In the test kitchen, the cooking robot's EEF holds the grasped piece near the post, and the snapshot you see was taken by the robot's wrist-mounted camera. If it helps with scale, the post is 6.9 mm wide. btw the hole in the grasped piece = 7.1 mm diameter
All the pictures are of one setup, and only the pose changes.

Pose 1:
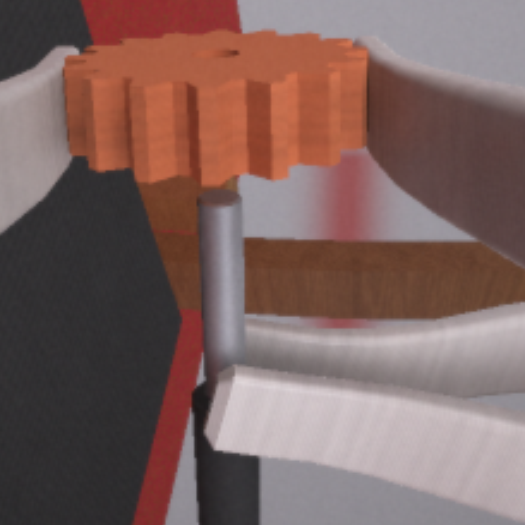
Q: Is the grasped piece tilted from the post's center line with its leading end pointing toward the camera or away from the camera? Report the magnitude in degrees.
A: 0 deg
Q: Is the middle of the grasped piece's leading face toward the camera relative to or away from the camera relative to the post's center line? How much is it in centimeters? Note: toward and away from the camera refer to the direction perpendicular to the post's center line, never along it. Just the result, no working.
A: 0.00 cm
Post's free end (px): x=219, y=196
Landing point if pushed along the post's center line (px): x=220, y=196

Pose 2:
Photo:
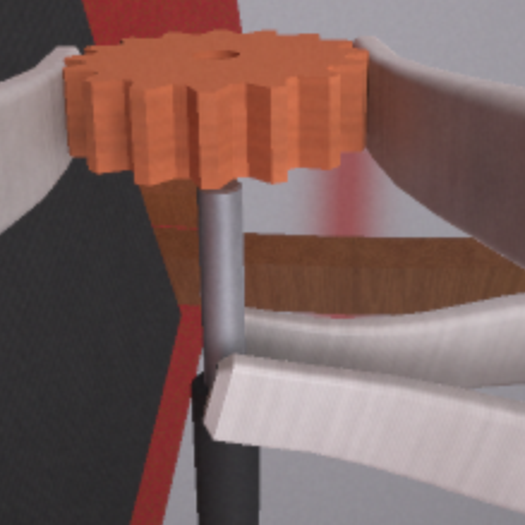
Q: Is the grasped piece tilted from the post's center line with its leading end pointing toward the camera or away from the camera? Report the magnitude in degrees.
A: 0 deg
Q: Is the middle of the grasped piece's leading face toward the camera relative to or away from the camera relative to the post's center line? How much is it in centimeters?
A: 0.00 cm
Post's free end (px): x=219, y=183
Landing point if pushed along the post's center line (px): x=219, y=183

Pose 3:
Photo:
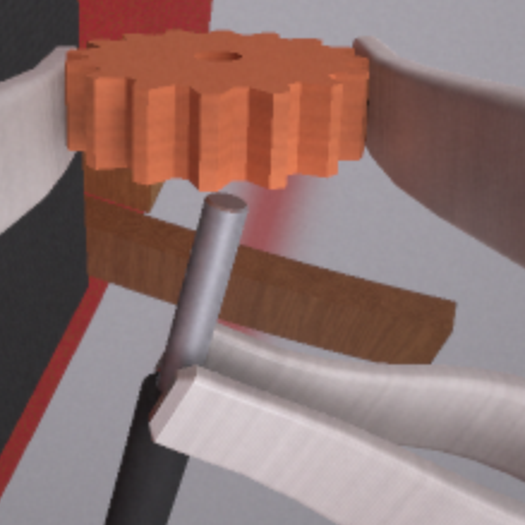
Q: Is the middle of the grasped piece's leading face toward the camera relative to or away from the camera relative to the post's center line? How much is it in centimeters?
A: Toward, 0.06 cm
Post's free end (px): x=227, y=200
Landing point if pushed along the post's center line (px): x=201, y=195

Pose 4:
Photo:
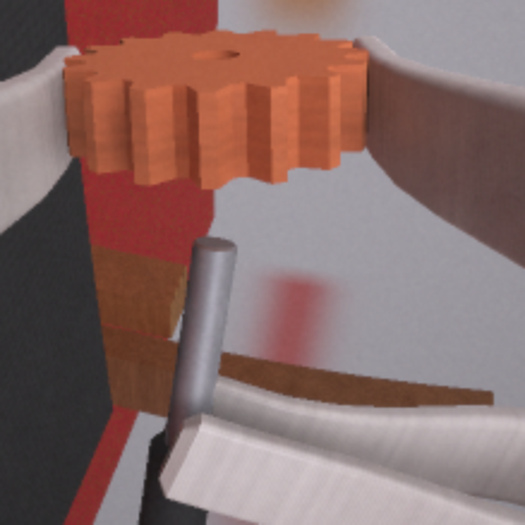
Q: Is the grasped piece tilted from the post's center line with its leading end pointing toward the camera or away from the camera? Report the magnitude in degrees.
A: Away, 9 deg
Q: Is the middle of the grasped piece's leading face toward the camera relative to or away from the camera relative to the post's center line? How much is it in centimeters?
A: Toward, 0.11 cm
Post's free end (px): x=215, y=242
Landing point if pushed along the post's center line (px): x=202, y=242

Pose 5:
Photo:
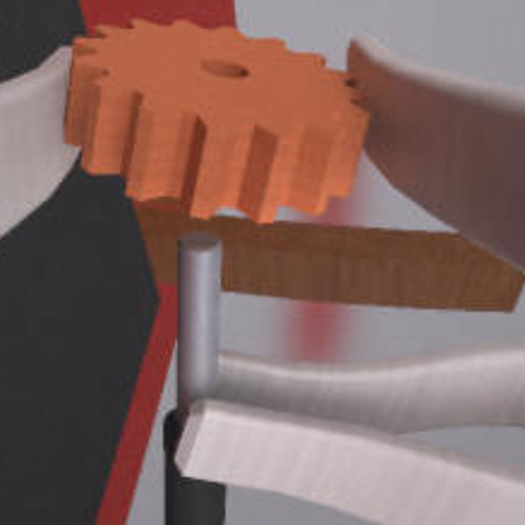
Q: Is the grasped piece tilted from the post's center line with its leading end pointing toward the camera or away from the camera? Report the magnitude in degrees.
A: Away, 6 deg
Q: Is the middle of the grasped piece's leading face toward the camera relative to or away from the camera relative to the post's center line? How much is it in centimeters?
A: Away, 0.03 cm
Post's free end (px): x=199, y=239
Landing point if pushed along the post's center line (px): x=207, y=239

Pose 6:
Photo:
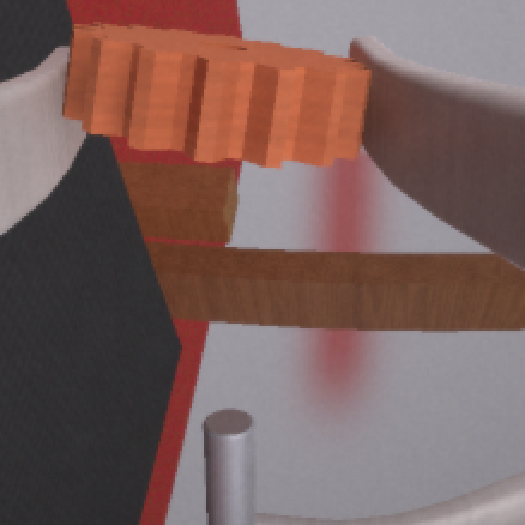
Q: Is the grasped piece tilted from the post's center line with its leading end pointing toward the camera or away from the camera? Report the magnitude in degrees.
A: Toward, 5 deg
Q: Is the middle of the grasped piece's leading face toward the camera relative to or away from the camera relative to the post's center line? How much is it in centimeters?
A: Away, 2.56 cm
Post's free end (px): x=229, y=421
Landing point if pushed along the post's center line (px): x=217, y=326

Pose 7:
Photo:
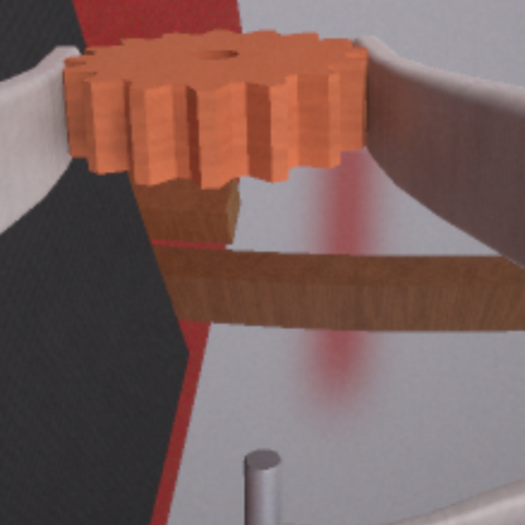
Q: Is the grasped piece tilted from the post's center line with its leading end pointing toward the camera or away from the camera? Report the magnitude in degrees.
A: 0 deg
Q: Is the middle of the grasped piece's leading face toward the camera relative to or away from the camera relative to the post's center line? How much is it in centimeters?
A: Toward, 0.04 cm
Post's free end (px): x=263, y=459
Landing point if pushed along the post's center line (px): x=228, y=461

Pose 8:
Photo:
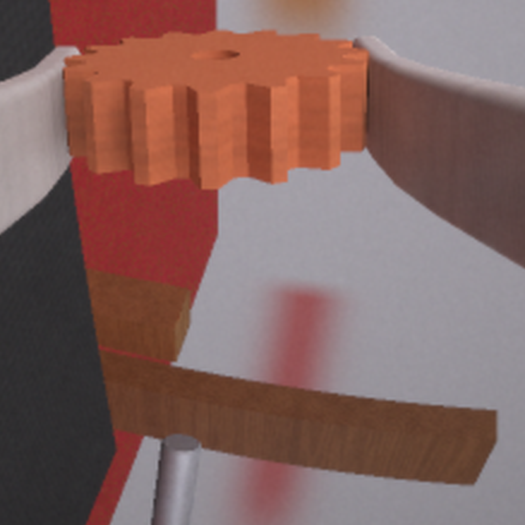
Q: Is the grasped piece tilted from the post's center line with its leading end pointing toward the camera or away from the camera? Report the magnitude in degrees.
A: Away, 10 deg
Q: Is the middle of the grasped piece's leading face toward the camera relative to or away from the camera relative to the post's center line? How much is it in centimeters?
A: Toward, 0.55 cm
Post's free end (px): x=181, y=442
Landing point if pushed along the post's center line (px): x=177, y=458
